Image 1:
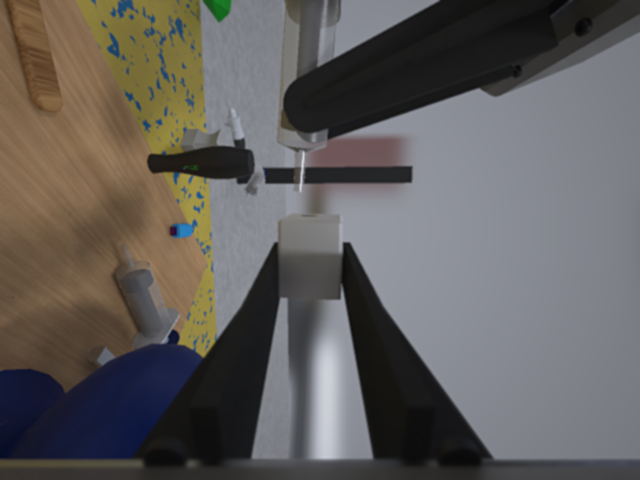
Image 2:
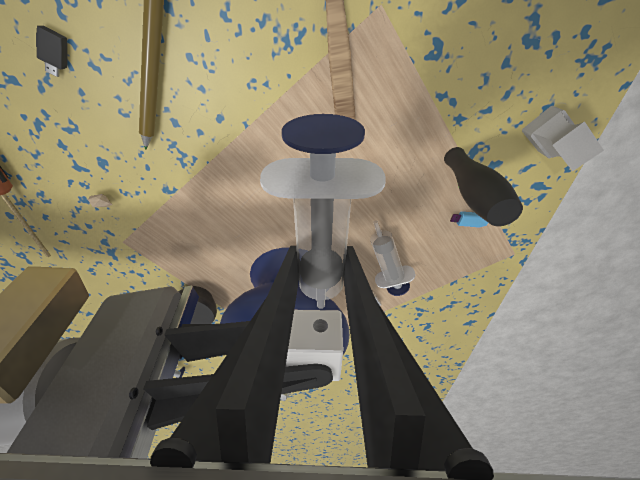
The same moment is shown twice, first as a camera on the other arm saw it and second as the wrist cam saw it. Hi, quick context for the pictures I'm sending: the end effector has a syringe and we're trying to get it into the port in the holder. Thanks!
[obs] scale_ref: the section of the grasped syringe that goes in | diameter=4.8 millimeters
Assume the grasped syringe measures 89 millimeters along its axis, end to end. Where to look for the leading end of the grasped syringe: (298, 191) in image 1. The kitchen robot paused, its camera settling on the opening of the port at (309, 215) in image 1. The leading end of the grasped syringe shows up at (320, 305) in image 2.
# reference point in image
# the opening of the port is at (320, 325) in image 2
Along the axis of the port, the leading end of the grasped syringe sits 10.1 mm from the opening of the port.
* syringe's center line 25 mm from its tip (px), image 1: (302, 128)
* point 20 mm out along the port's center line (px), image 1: (309, 166)
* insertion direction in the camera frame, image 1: [-0.01, 0.99, 0.13]
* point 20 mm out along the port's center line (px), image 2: (320, 300)
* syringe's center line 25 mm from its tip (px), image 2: (321, 272)
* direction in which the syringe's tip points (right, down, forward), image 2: [0.01, 0.74, 0.67]
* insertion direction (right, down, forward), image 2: [0.01, 0.78, 0.62]
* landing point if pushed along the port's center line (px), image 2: (320, 317)
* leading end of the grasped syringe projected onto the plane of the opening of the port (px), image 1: (298, 215)
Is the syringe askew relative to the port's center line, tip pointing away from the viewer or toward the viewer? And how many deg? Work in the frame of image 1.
0°
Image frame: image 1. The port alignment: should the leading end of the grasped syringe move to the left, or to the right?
right
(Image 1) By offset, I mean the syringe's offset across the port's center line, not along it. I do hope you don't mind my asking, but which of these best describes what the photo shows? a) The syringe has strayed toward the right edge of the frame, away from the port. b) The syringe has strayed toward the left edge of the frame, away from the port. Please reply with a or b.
b
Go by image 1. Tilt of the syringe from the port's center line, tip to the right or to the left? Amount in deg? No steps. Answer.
4° left
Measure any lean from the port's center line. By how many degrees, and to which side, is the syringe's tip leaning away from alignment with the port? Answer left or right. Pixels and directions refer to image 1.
4 degrees, left
